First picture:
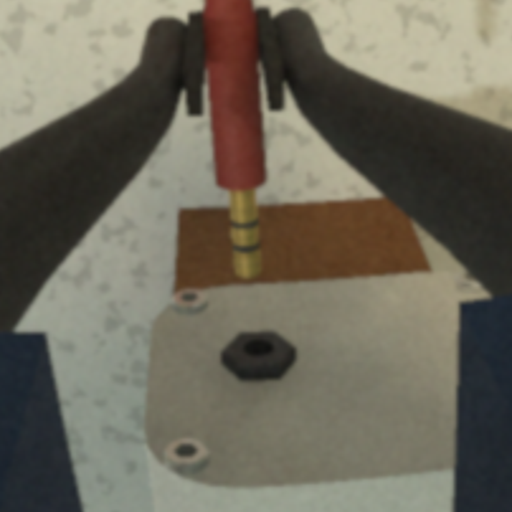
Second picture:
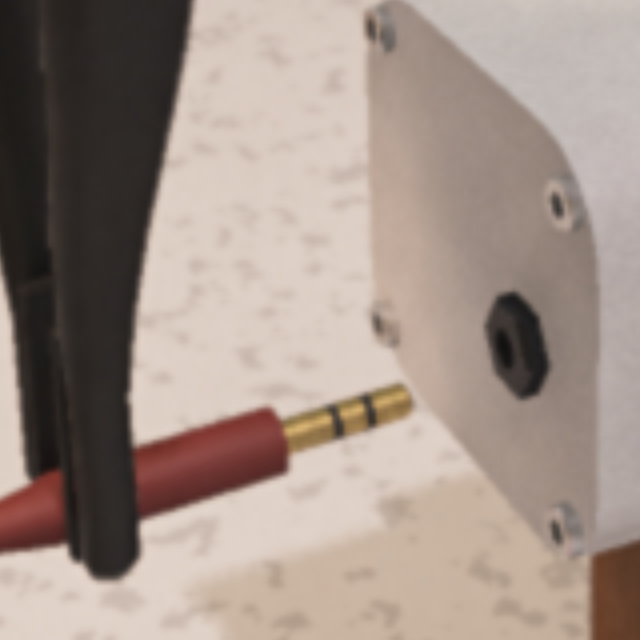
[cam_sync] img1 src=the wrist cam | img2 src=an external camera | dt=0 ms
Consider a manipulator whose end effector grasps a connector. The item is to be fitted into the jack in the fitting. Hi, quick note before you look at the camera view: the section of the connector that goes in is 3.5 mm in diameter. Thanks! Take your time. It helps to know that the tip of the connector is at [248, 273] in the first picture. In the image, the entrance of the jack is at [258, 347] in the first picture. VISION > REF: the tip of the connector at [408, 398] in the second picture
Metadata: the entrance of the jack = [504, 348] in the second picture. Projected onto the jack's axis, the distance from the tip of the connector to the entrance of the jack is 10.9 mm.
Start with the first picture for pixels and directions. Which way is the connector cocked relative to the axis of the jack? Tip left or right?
Right
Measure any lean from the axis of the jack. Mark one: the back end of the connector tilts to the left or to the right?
left
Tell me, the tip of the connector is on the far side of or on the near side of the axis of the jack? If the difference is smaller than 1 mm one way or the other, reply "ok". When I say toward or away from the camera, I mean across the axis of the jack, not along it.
Far side
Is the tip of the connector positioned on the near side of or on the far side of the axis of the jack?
Far side
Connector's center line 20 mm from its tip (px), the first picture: [238, 137]
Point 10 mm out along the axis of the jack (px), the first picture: [255, 287]
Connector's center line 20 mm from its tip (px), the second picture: [217, 458]
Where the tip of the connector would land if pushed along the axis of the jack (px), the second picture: [508, 370]
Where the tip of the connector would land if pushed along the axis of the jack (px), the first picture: [252, 339]
